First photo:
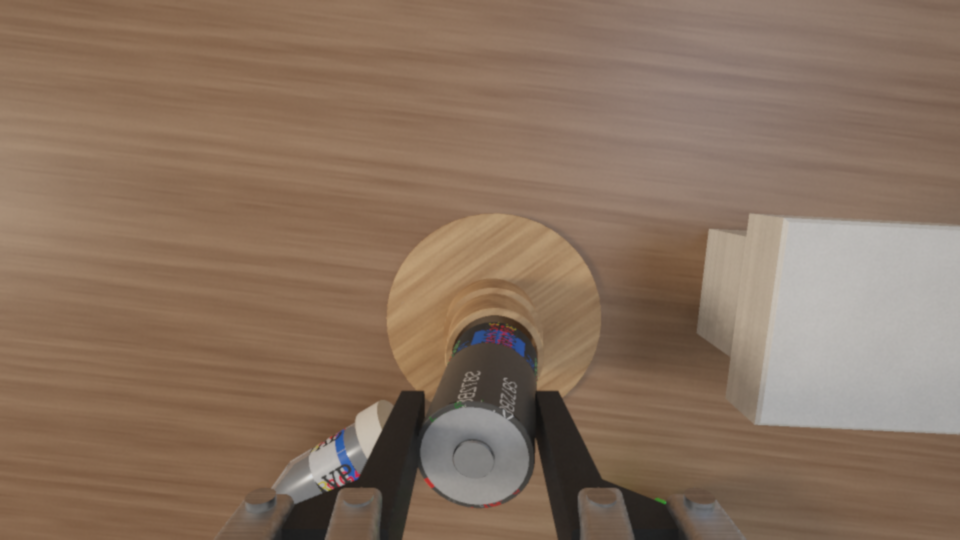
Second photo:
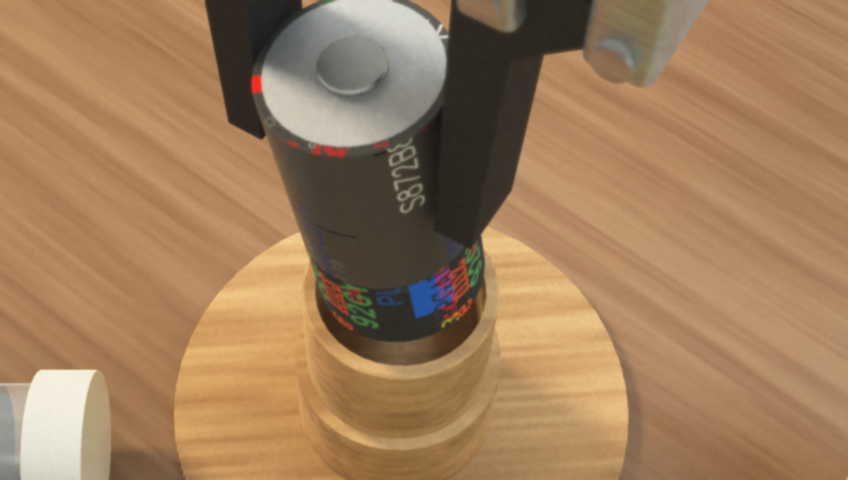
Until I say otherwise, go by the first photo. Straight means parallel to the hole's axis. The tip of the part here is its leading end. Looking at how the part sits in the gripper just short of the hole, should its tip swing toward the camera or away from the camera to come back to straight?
Its tip should swing 4° away from the camera.
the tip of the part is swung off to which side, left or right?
right
